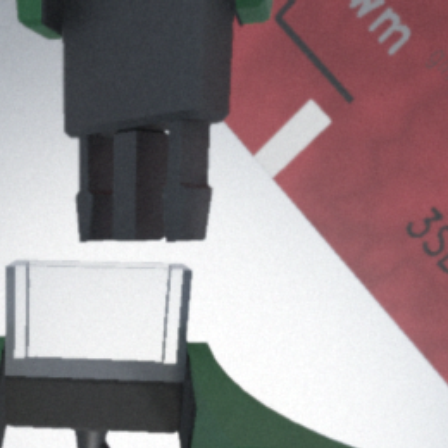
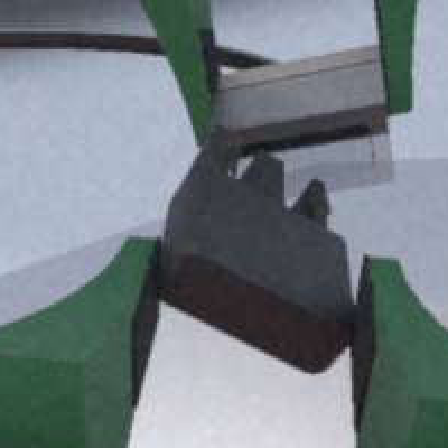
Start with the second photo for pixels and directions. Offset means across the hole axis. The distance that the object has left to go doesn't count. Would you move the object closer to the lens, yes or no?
Yes
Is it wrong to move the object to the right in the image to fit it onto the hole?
No
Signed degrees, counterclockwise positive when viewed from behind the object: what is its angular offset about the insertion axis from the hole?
-43.0
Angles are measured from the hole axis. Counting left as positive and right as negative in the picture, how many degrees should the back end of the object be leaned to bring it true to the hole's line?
2.7°
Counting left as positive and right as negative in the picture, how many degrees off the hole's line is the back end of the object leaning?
-2.7°
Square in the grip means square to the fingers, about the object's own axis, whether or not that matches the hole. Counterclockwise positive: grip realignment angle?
+27.6°
